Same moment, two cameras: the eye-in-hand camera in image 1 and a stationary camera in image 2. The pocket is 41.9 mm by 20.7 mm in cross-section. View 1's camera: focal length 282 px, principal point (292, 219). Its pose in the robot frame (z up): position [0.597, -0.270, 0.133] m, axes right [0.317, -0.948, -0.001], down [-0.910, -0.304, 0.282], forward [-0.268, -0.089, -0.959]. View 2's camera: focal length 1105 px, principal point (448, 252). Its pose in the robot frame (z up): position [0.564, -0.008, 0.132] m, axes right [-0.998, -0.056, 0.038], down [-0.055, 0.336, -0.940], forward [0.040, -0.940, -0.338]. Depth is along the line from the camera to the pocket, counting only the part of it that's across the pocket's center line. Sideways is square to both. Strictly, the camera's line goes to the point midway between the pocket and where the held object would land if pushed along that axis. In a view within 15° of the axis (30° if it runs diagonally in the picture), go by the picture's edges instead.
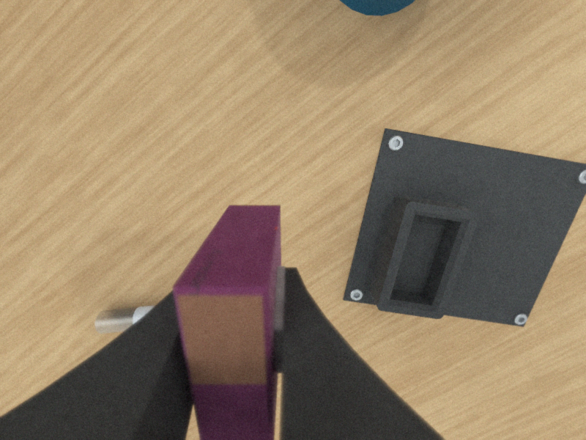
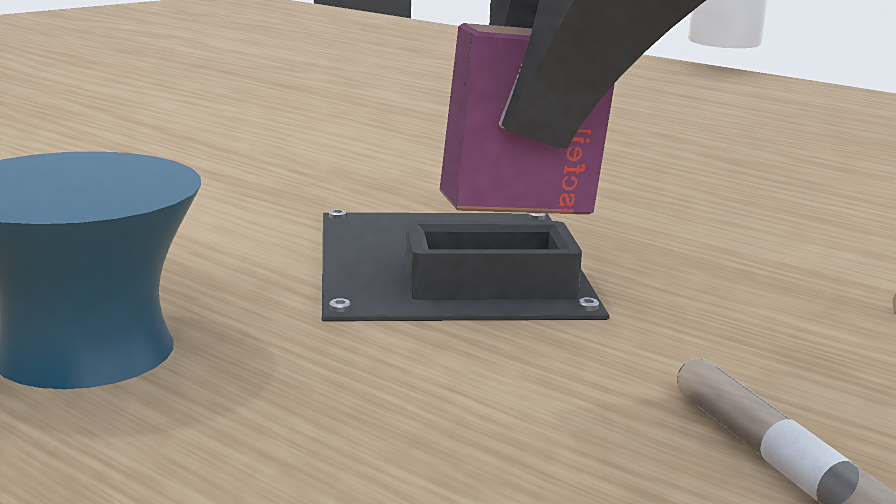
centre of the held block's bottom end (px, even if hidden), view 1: (257, 258)
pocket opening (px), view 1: (426, 264)
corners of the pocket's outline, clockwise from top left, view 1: (416, 215), (464, 223), (434, 308), (391, 301)
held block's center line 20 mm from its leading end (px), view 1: (248, 297)
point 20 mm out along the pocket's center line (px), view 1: (449, 287)
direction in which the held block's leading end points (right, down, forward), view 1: [0.00, -0.36, 0.93]
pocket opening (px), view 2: (491, 236)
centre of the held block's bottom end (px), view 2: (515, 204)
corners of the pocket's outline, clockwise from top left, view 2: (424, 225), (549, 226), (562, 247), (429, 247)
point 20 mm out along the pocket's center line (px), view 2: (495, 176)
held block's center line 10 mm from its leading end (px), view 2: (521, 165)
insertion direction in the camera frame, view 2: [-0.04, 0.94, 0.34]
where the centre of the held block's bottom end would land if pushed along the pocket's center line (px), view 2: (508, 327)
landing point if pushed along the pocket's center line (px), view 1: (267, 226)

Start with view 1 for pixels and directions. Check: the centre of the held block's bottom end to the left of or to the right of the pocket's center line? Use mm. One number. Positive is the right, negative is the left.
-53.8

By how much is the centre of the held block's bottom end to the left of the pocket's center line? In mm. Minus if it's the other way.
53.8

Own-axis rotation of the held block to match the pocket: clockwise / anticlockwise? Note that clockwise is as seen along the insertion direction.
clockwise

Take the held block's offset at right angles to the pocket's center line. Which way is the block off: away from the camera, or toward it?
toward

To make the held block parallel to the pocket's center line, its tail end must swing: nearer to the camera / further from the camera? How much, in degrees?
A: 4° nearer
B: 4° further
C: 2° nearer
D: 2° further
A

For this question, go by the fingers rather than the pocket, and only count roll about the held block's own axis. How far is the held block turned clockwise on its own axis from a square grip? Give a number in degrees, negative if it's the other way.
0
